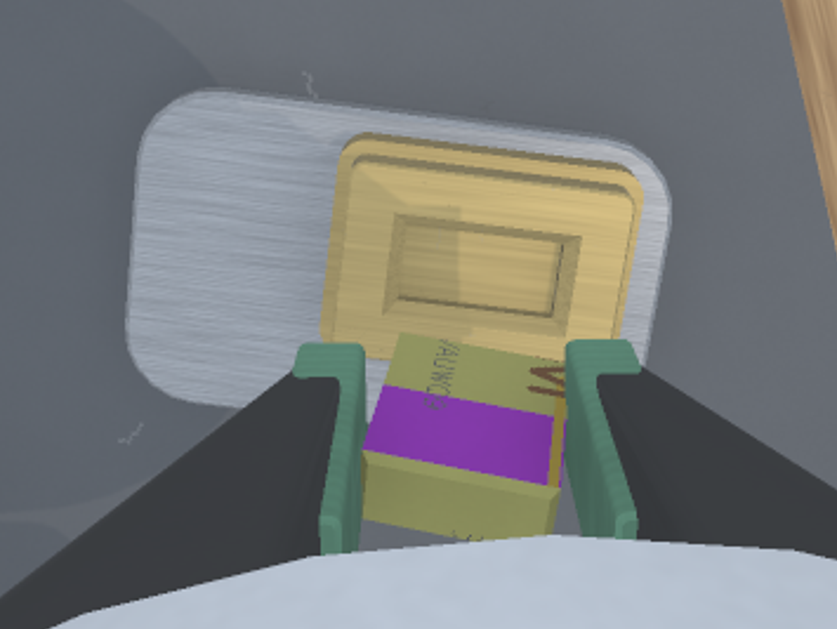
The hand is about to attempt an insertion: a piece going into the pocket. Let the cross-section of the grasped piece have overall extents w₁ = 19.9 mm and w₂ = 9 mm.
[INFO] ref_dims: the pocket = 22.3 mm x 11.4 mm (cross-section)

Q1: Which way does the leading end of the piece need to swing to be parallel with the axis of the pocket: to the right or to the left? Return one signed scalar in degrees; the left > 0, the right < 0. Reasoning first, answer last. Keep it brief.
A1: Leading end at [481, 374]
20 mm back along its center line: [456, 495]
If it were straight, that would be at [490, 464]
The difference has a component of 37.5 px to the left
At about 9.96 px/mm, that's 37.5 / 9.96 = 3.8 mm
Its back end leans asin(3.8 / 20) = 11° that way, so its leading end points to the right
=> 11

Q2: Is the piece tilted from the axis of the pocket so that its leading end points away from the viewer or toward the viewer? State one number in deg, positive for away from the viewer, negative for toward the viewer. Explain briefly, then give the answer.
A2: Leading end at [481, 374]
20 mm back along its center line: [456, 495]
If it were straight, that would be at [490, 464]
The difference has a component of 30.9 px away from the viewer
At about 8.98 px/mm, that's 30.9 / 8.98 = 3.4 mm
Its back end leans asin(3.4 / 20) = 10° that way, so its leading end points toward the viewer
=> -10

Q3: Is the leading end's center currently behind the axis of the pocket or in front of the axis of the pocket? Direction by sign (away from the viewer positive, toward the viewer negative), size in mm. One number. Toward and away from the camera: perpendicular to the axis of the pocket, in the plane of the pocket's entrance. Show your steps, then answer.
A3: Leading end at [481, 374], pocket at [481, 276]
Gap along the axis ≈ 25.1 mm
Pushed straight in, it lands at [472, 293]
Its miss has a component of 16.1 px away from the viewer
Scale that way ≈ 6.71 px/mm
Offset = 16.1 / 6.71 = 2.4 mm
=> 2.4

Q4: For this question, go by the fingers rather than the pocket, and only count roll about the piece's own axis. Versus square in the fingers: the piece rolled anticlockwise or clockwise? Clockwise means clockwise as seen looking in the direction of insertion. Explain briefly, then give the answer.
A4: Across its leading end, its midline runs from [405, 360] to [558, 388]
Square in the fingers, that would run from [405, 367] to [559, 381]
So it's rolled about 6° clockwise
=> clockwise

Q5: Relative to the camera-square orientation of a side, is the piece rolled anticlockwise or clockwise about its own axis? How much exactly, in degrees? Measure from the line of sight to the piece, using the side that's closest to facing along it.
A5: 2° anticlockwise

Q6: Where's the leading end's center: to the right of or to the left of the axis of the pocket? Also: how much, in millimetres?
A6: 1.4 mm left
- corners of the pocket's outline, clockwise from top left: [406, 228], [565, 248], [553, 323], [397, 305]
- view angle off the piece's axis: 38°
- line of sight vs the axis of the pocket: 21°
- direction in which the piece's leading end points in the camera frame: [0.17, -0.40, 0.90]
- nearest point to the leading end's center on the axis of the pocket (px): [491, 354]
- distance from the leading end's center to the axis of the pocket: 2.8 mm
